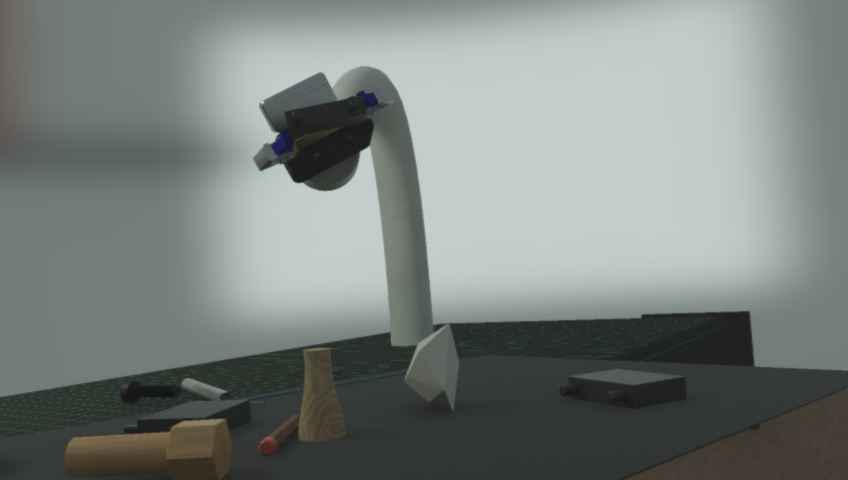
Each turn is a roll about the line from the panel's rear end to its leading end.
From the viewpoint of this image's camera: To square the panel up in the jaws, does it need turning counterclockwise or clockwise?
Counterclockwise
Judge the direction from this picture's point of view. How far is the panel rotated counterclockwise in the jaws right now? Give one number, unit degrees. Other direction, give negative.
-16
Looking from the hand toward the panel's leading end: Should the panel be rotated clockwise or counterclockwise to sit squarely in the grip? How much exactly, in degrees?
16° clockwise
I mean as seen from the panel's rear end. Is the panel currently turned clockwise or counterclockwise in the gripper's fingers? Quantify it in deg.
16° counterclockwise
